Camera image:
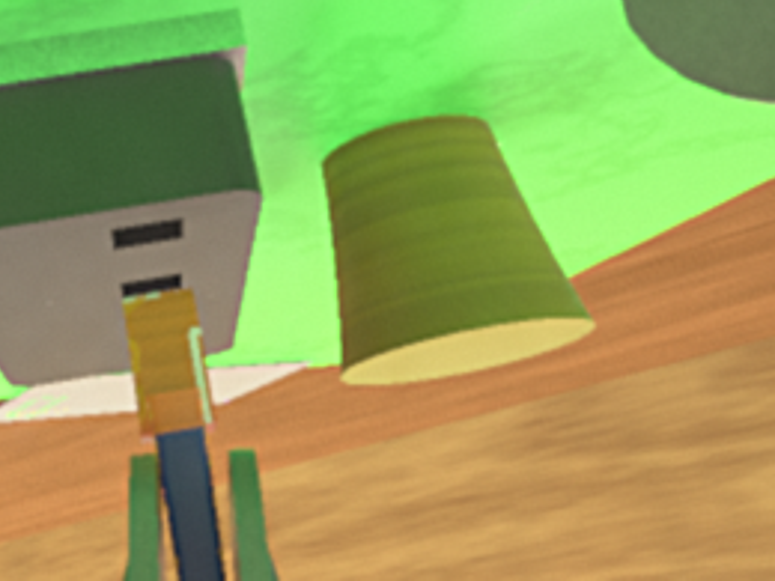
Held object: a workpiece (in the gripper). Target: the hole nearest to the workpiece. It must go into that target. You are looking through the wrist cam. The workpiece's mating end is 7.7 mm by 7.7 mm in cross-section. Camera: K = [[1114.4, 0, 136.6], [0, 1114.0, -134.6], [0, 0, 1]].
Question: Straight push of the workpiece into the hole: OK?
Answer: Yes. It's lined up and straight, so slide it straight in.

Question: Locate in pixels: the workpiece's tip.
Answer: (158, 301)

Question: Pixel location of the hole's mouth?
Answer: (147, 234)

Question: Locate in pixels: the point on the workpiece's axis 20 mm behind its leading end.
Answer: (190, 508)

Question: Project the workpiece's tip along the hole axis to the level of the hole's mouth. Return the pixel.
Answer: (147, 234)

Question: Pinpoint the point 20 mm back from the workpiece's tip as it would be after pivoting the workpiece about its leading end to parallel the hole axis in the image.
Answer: (190, 508)

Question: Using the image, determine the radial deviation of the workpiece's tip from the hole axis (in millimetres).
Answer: 0 mm
